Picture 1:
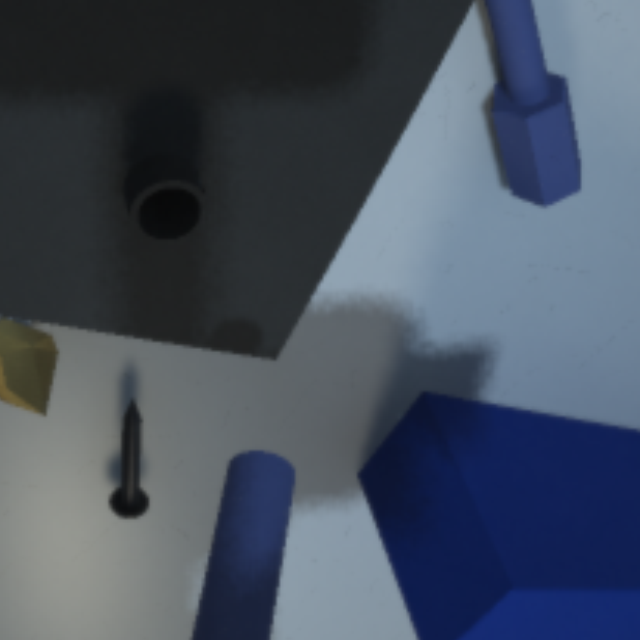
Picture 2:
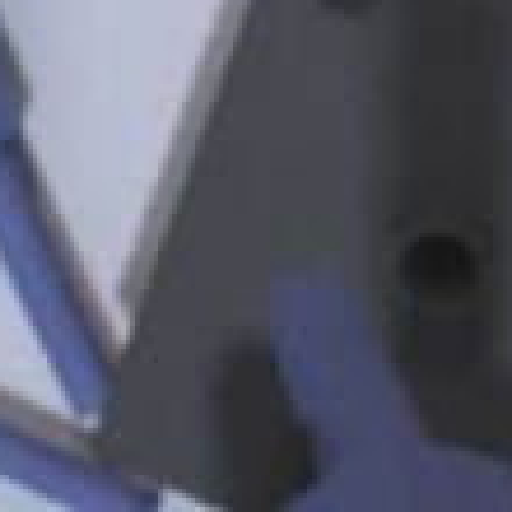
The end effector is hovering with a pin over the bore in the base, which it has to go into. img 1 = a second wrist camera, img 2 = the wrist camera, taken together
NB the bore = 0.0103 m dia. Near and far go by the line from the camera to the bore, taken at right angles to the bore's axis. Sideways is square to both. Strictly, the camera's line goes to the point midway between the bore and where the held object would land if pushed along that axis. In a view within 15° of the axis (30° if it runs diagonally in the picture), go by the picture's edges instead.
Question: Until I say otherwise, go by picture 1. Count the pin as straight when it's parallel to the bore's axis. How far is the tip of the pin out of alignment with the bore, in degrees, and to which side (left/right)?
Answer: 21 degrees, right
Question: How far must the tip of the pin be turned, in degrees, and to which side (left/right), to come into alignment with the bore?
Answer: 21 degrees, left
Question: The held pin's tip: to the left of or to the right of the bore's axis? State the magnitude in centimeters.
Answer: right, 0.27 cm
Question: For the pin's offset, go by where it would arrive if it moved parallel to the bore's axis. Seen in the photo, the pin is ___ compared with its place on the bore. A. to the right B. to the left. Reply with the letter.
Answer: A
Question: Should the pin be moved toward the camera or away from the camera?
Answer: toward the camera
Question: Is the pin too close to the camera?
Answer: No.
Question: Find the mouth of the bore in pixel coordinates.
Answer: [169, 214]
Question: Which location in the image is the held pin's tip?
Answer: [261, 471]
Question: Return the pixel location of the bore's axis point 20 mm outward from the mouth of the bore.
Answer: [191, 295]
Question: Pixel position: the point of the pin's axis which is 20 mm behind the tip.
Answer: [238, 600]
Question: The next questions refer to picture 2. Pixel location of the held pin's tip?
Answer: [315, 315]
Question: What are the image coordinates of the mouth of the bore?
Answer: [440, 270]
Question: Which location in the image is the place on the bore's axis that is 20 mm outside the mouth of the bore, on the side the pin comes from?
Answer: [412, 330]
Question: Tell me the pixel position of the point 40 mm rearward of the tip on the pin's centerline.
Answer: [384, 491]
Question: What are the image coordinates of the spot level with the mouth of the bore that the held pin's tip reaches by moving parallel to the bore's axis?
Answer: [399, 184]
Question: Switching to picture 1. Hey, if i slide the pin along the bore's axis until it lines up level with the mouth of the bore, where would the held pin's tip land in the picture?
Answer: [201, 265]
